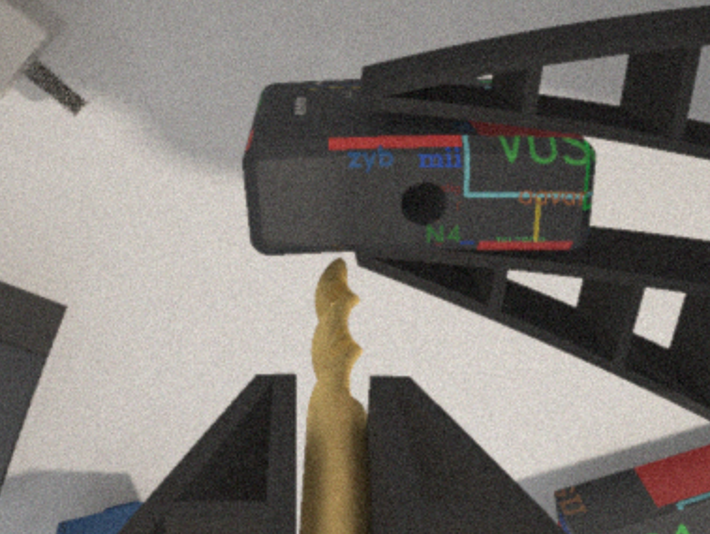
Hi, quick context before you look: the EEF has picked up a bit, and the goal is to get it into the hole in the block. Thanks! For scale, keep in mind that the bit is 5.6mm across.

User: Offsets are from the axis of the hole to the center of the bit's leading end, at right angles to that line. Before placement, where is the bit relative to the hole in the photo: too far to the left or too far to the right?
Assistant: It's too far to the left.

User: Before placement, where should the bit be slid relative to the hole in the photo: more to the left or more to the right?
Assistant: It should be slid more to the right.

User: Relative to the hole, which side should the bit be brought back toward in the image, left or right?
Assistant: Right

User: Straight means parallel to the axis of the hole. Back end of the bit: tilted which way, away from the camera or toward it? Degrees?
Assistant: Toward the camera, 3°

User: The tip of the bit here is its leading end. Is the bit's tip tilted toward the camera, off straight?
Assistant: No.

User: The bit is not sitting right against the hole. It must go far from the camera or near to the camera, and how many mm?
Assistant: Near to the camera, by 7 mm.

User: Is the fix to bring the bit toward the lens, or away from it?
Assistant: Toward the lens, 7 mm.

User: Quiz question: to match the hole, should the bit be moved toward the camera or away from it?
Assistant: Toward it
